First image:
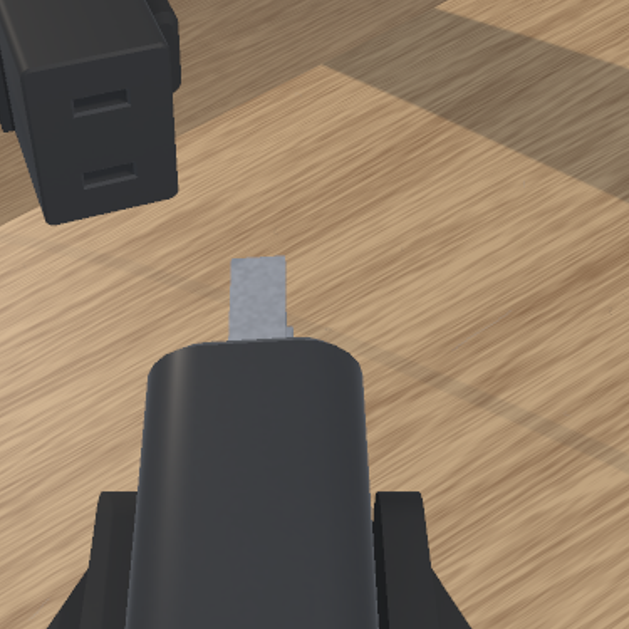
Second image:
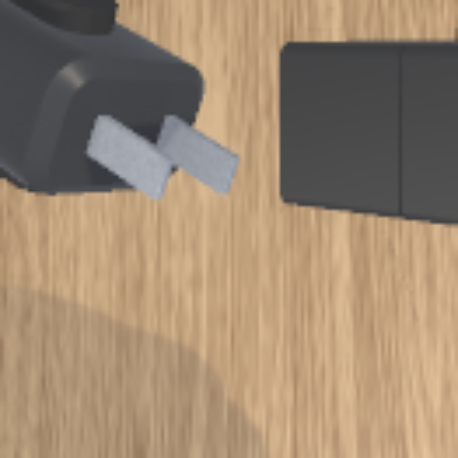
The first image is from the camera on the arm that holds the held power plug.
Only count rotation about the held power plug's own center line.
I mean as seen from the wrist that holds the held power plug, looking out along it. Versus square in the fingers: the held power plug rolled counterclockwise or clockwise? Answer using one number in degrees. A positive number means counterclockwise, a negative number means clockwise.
6

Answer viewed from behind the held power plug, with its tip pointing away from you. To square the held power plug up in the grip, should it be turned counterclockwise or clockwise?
Clockwise

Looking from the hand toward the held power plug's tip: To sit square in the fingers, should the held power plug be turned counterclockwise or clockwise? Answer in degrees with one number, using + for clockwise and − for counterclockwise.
6

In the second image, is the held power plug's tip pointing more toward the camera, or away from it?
Toward
